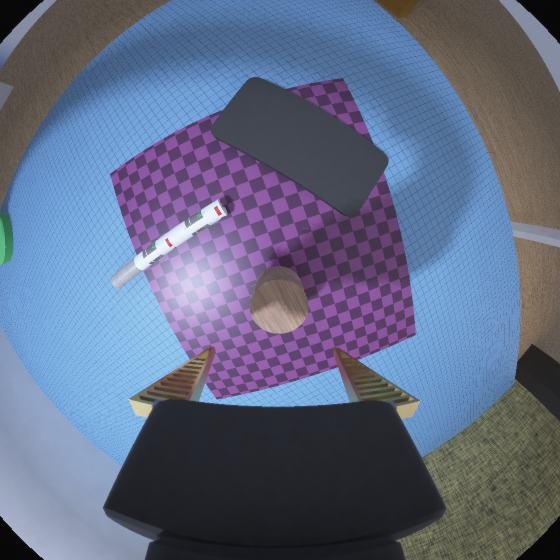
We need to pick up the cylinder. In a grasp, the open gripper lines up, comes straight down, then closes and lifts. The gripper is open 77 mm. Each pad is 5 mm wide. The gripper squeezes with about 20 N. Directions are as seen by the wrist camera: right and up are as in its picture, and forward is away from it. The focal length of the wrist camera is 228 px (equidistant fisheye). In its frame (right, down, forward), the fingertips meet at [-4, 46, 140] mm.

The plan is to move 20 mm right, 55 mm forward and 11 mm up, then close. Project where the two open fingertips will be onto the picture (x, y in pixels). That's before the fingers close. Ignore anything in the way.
[254, 319] and [341, 319]

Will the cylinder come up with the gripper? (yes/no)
no

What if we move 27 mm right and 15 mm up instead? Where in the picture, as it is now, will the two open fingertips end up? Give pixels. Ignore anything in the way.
[256, 328] and [373, 326]

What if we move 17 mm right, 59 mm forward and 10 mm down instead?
[252, 341] and [336, 340]

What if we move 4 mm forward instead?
[216, 348] and [332, 348]

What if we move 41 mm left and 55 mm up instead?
[158, 265] and [271, 265]

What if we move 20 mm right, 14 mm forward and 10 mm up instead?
[247, 330] and [355, 329]

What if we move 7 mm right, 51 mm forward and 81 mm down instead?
[243, 412] and [323, 411]

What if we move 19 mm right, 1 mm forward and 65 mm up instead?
[242, 248] and [361, 251]

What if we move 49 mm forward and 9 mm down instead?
[231, 343] and [320, 343]
